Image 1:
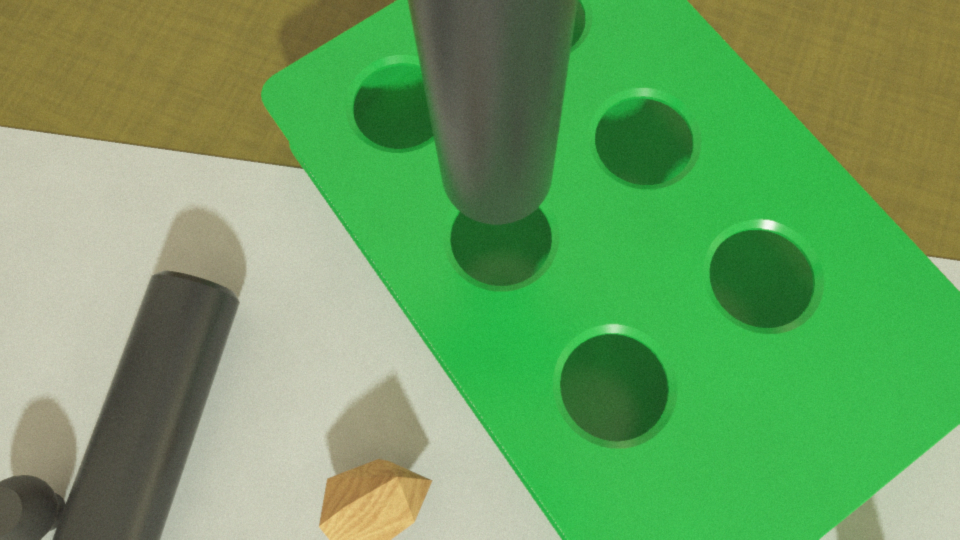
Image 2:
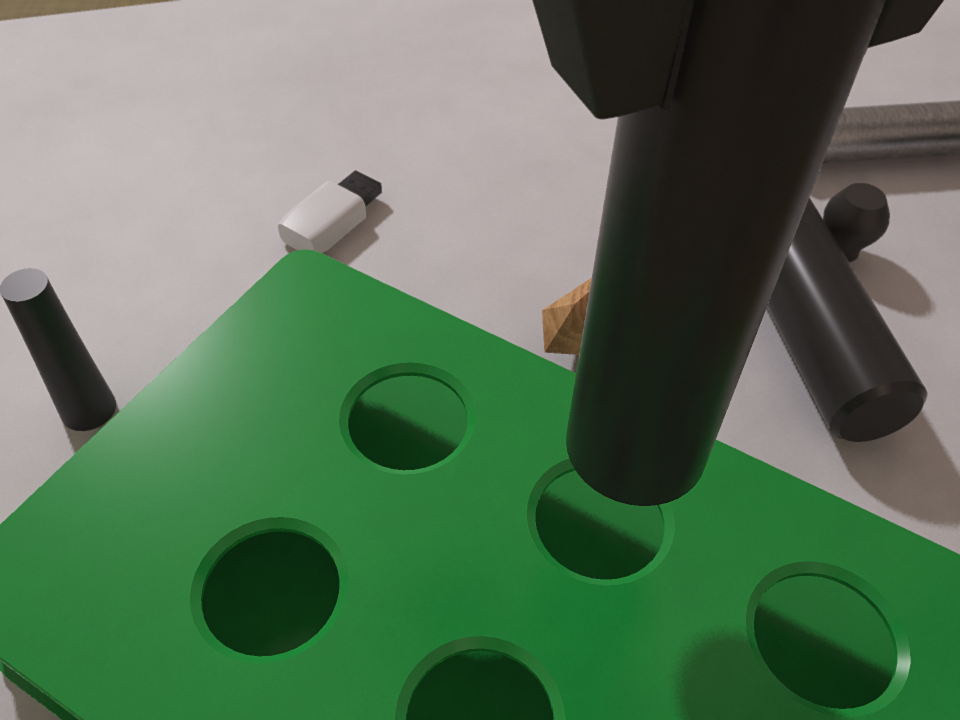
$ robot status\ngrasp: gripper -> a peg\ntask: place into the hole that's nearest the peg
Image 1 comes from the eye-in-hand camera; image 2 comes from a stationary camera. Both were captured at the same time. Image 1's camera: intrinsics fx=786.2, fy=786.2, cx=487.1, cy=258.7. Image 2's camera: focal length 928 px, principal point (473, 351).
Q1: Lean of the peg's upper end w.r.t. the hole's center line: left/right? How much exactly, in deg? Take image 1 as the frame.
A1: 0 degrees
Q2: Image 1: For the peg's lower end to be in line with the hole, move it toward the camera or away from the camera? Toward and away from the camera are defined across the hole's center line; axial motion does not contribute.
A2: toward
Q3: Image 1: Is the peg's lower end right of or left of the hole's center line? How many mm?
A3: left, 0.8 mm
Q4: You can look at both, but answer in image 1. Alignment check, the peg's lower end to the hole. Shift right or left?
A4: right
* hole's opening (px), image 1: (501, 235)
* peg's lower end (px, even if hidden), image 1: (497, 175)
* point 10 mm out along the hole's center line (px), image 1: (500, 223)
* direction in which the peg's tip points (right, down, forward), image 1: [0.02, 0.30, 0.95]
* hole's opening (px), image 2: (600, 516)
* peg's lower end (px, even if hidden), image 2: (634, 450)
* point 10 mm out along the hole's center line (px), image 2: (606, 493)
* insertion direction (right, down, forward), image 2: [-0.01, 0.63, 0.77]
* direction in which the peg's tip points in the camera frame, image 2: [-0.01, 0.63, 0.77]
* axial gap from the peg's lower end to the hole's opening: 32.4 mm
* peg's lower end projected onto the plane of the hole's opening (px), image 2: (612, 530)
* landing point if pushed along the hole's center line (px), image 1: (498, 221)
